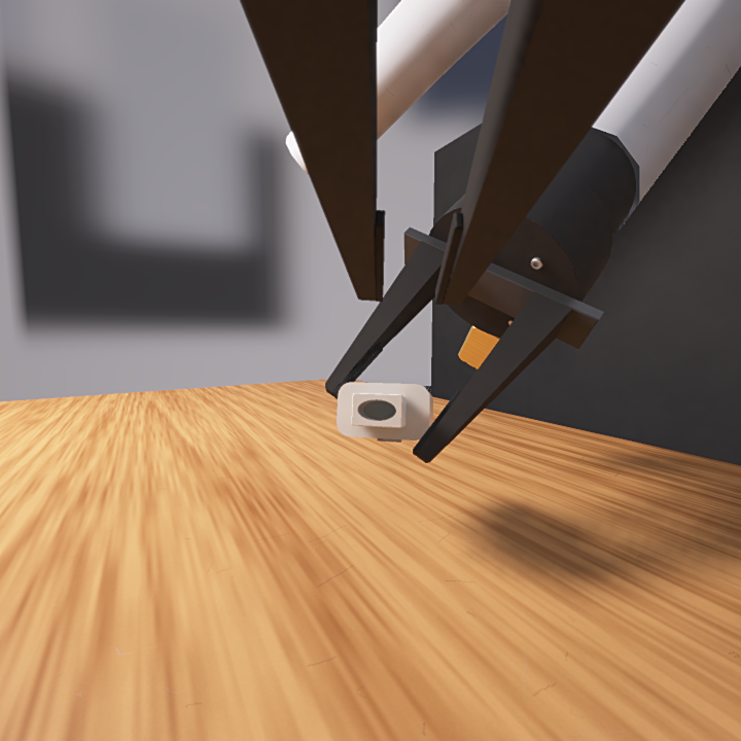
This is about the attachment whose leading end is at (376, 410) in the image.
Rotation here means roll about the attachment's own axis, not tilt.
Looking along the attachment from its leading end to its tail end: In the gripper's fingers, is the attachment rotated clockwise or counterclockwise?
counterclockwise
